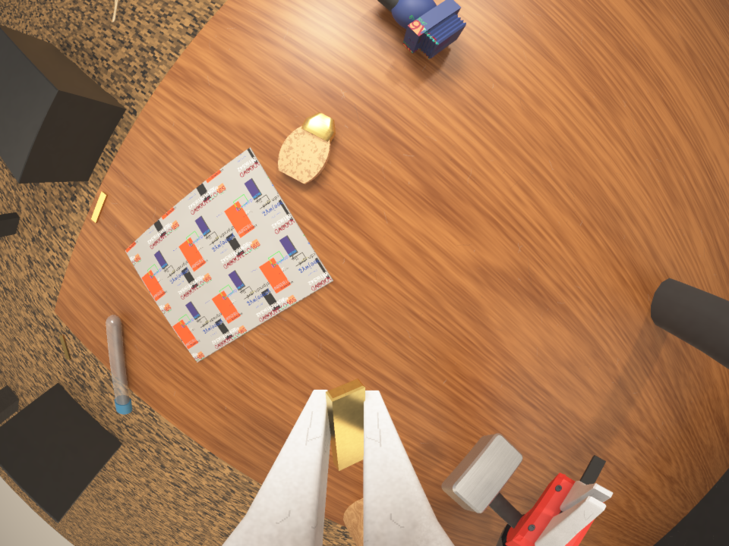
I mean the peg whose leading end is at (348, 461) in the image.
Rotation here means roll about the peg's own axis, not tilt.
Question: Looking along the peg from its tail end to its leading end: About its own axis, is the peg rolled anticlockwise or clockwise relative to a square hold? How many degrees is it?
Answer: anticlockwise, 31 degrees
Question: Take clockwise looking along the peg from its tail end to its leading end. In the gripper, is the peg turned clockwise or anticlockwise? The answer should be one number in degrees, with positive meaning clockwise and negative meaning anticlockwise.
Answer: -31
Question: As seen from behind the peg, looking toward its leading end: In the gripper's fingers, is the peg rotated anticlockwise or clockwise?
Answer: anticlockwise
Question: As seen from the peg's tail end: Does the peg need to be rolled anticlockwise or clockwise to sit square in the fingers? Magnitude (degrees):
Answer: clockwise, 31 degrees
